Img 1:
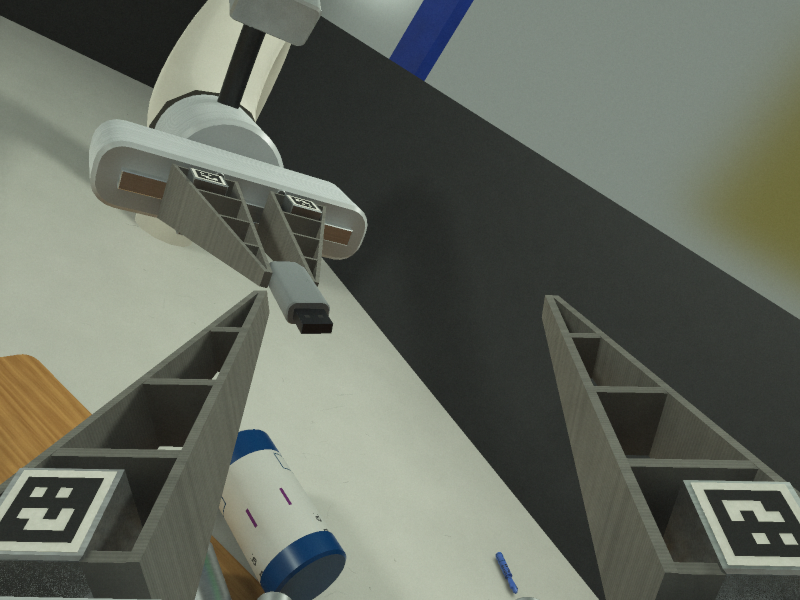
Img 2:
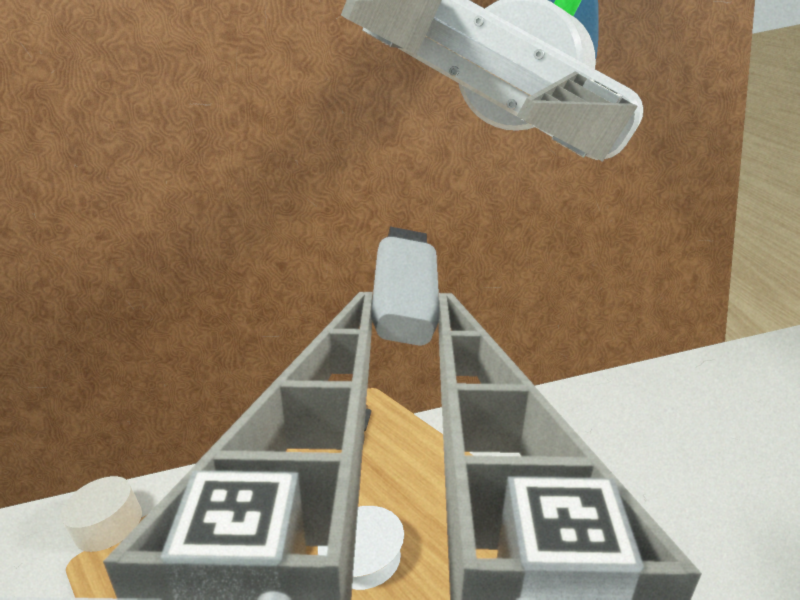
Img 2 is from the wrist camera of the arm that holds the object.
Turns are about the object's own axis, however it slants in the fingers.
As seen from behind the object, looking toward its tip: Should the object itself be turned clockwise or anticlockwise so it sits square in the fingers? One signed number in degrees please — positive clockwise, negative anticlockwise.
-10.9
